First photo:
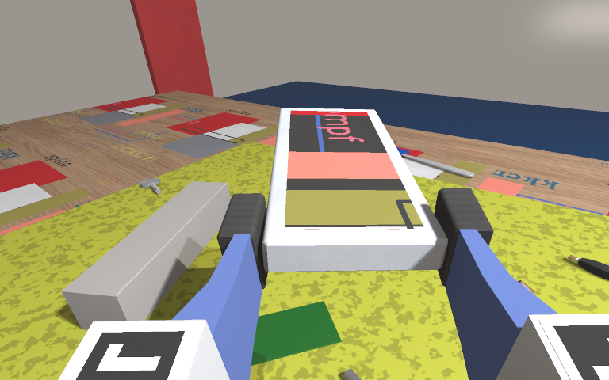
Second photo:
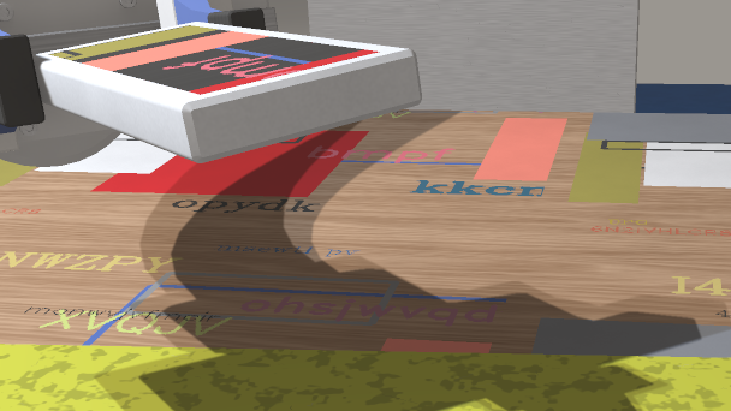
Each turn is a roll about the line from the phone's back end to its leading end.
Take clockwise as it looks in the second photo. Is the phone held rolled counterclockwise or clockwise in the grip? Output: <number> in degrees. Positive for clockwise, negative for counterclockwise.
-4
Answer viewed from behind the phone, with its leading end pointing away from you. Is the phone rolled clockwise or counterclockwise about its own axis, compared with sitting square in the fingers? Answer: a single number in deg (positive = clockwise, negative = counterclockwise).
4
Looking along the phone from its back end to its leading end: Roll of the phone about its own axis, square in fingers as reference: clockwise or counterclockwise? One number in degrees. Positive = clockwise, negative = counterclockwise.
4
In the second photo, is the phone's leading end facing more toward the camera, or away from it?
Toward
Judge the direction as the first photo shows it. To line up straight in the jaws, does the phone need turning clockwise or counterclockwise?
Counterclockwise
